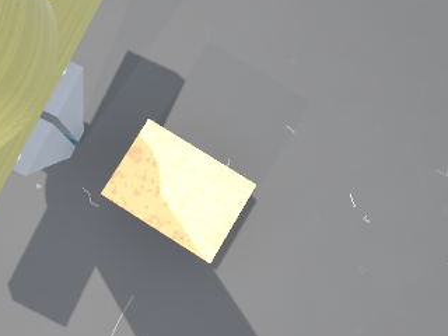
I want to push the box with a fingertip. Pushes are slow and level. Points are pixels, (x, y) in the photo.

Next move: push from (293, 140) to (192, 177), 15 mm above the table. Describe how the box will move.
It slides along with almost no turn.
